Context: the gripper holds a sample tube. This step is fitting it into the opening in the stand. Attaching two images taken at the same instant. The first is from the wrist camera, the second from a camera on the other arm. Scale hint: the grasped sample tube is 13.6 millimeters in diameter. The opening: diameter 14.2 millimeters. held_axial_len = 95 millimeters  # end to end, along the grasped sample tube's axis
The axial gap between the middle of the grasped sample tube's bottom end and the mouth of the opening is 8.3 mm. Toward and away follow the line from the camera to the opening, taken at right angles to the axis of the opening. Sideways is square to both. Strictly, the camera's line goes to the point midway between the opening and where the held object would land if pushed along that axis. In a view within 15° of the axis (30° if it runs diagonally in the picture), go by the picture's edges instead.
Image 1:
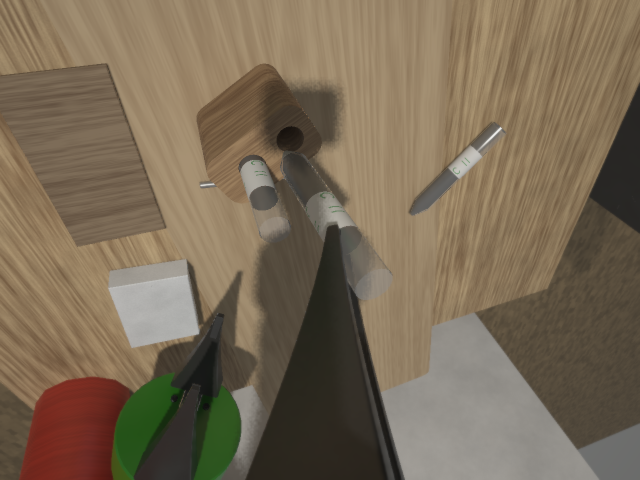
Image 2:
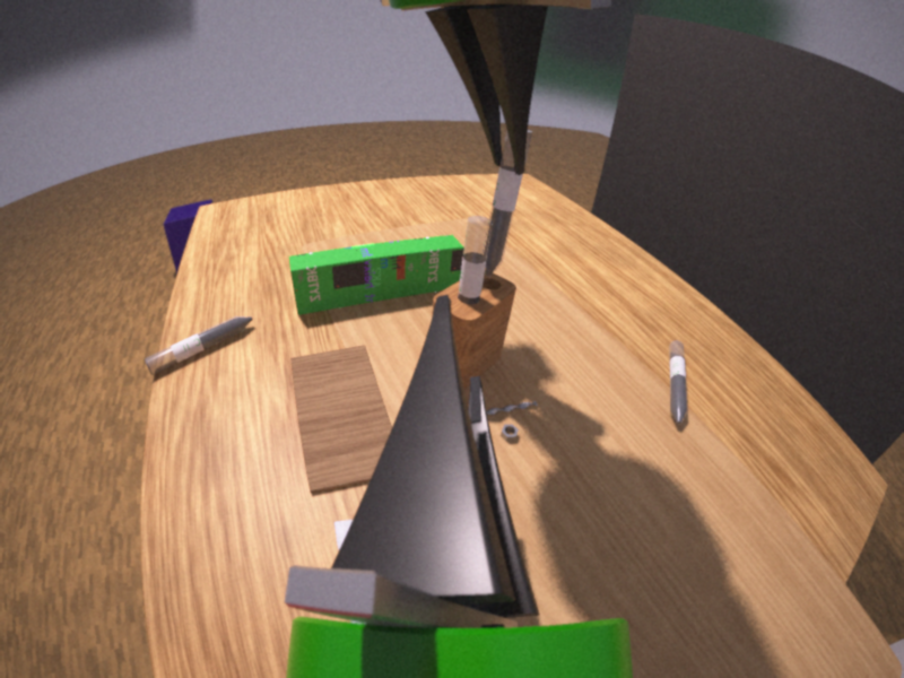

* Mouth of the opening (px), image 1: (290, 139)
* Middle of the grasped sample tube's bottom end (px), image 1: (286, 153)
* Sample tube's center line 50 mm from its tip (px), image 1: (323, 209)
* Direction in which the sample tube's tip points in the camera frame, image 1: [-0.38, -0.60, 0.71]
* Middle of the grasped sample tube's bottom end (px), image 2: (488, 276)
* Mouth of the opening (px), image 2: (490, 283)
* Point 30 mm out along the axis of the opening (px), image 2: (497, 243)
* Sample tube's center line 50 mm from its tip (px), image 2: (504, 202)
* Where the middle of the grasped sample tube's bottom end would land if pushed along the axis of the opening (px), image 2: (486, 286)
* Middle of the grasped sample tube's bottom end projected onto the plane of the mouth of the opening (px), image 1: (282, 145)
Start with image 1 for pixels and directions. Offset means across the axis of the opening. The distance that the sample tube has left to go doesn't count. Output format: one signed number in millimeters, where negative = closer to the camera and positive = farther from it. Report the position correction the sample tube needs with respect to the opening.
-1
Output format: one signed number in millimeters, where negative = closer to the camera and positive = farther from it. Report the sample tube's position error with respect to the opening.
1
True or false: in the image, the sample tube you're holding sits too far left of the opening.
True
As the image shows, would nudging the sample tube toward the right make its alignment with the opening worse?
No
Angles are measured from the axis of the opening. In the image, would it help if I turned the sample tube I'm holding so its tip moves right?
Yes
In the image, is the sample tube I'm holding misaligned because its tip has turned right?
No
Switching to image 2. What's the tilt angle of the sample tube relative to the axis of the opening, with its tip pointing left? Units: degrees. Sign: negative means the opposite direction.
3
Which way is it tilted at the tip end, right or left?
left
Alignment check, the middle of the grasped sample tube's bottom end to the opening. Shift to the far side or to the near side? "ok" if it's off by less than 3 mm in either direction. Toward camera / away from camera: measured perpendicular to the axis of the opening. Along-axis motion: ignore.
Far side
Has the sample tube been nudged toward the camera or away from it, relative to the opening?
Toward it
